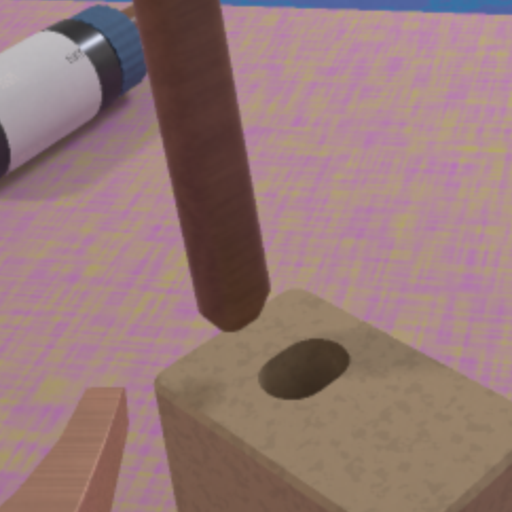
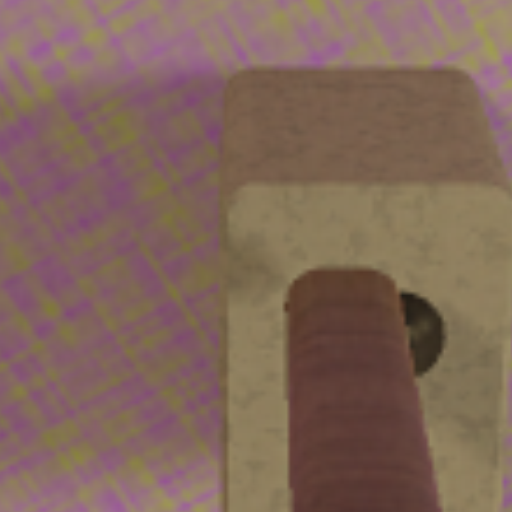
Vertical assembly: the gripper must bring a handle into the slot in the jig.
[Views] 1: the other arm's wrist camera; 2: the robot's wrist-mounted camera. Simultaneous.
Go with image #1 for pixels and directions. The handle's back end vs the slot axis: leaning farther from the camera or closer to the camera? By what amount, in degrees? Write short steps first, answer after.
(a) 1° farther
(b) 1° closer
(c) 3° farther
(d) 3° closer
Leading end at (238, 319)
50 mm back along its center line: (181, 23)
If it were straight, that would be at (199, 27)
The difference has a component of 7.3 px farther from the camera
At about 2.89 px/mm, that's 7.3 / 2.89 = 2.5 mm
Its back end leans asin(2.5 / 50) = 3° that way, so its leading end points closer to the camera
Answer: c
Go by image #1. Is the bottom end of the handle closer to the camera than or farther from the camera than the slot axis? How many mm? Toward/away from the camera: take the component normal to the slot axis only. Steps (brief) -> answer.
Image #1: leading end at (238, 319), slot at (304, 368)
Image #2: leading end at (341, 292), slot at (377, 337)
Let g be the gap along the axis, d the offset away from image #1's camera, and s the offset to the right in image #1
s ≈ -9.3 mm
In image #1 it looks 8.7 mm out along the axis: 0.77 g + 0.64 d + 0.02 s = 8.7
In image #2 it looks -5.4 mm out along the axis: 0.42 g - 0.61 d + 0.67 s = -5.4
Solving: g = 8.1 mm, d = 4.2 mm
Answer: Farther, 4.2 mm
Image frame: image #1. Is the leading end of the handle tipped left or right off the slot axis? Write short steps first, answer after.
Leading end at (238, 319)
50 mm back along its center line: (181, 23)
If it were straight, that would be at (199, 27)
The difference has a component of 18.2 px left
At about 7.32 px/mm, that's 18.2 / 7.32 = 2.5 mm
Its back end leans asin(2.5 / 50) = 3° that way, so its leading end points right
Answer: Right
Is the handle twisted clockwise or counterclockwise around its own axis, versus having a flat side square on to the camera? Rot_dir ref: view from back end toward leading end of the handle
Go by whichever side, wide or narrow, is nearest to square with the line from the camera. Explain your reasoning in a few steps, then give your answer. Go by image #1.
Across its leading end, its midline runs from (220, 330) to (256, 307)
Square to the camera, that would run from (215, 323) to (262, 314)
So it's rolled about 35° counterclockwise
Answer: Counterclockwise
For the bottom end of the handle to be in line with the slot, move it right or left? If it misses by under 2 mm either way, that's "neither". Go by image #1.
Right
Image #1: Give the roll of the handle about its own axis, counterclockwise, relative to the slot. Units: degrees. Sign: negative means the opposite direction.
0
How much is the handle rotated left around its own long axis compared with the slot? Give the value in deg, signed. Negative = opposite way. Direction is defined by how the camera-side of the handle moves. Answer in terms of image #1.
0
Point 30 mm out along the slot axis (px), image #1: (287, 208)
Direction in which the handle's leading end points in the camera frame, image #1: [0.12, 0.88, 0.45]
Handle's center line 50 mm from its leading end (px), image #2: (362, 486)
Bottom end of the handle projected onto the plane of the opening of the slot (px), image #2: (338, 263)
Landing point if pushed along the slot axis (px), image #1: (244, 359)
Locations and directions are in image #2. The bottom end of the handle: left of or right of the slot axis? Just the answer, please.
Left
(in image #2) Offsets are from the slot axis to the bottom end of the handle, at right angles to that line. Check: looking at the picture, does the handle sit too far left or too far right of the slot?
Too far left
